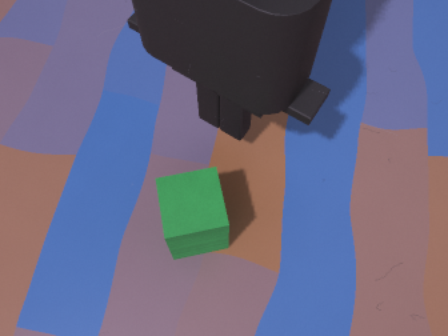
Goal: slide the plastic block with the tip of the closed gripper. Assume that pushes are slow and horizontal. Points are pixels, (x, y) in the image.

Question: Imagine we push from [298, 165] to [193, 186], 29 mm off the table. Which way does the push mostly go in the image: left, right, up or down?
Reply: left

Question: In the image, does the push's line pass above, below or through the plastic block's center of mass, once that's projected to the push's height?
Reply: Above it

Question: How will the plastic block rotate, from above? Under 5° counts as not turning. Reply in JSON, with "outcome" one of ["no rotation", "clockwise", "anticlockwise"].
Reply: {"outcome": "anticlockwise"}
